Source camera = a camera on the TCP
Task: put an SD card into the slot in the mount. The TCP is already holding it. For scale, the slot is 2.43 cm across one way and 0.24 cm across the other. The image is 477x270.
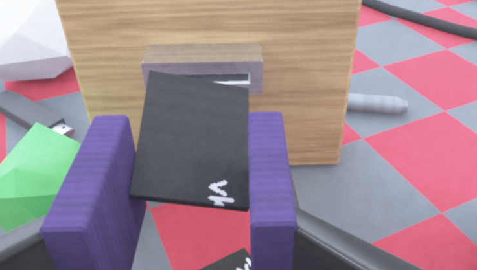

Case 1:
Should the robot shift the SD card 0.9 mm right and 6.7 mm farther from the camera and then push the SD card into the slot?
No. Tilt the SD card's tail end 3.0° left and 17.6° closer to the camera, pivoting on its leading end. Twist it 17.7° counterclockwise, as seen from its tail end. Then make that move, and slide it straight in.

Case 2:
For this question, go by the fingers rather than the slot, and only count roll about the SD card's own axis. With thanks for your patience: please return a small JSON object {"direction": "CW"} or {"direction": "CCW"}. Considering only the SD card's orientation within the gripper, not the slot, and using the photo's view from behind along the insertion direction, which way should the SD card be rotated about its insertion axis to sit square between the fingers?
{"direction": "CCW"}

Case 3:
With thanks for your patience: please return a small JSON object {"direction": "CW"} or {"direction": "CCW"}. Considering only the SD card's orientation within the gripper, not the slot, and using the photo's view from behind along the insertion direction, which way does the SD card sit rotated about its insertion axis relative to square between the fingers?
{"direction": "CW"}

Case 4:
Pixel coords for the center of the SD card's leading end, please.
(199, 81)

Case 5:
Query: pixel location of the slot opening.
(203, 79)

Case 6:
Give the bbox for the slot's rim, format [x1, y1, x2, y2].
[158, 74, 248, 83]

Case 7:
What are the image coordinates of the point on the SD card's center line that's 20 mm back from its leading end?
(194, 152)

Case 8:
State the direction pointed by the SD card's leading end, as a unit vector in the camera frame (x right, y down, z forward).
[-0.02, -0.81, 0.58]

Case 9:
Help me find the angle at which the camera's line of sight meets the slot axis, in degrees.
31.5

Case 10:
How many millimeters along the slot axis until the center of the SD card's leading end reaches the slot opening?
12.3 mm

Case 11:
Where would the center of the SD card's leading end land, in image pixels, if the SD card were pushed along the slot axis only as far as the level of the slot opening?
(202, 56)

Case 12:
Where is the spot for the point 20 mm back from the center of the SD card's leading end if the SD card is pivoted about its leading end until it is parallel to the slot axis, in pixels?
(192, 132)
